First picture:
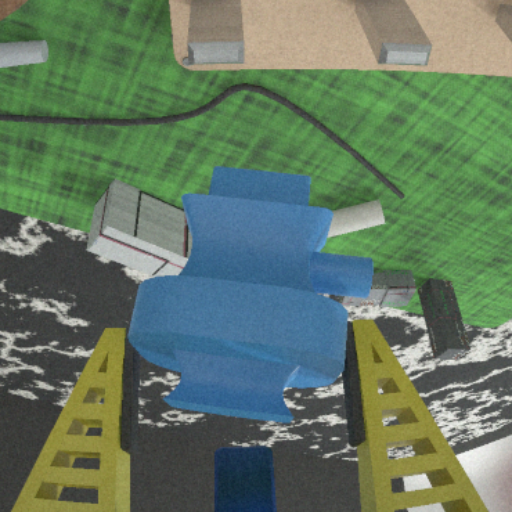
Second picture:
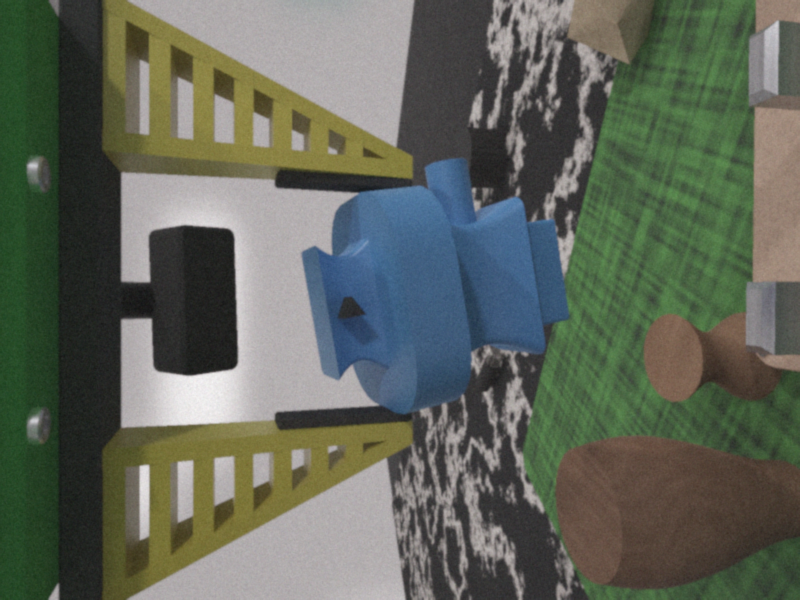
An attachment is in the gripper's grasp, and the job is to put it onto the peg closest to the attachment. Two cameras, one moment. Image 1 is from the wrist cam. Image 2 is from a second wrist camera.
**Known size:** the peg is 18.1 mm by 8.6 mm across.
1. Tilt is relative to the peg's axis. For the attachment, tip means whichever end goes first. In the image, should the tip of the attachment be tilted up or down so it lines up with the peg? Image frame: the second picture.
down
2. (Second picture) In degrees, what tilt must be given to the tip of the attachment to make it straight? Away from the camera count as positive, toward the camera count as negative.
-12°
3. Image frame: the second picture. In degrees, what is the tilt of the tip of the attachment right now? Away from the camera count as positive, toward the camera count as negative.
+12°
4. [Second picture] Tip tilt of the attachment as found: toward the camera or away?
As found, the tip is tilted 12° away from the camera.
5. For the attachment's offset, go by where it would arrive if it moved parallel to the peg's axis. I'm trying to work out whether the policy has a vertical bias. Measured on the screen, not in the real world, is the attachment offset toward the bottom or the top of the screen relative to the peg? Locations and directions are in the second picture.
Top
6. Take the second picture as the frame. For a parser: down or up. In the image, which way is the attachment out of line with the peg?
up
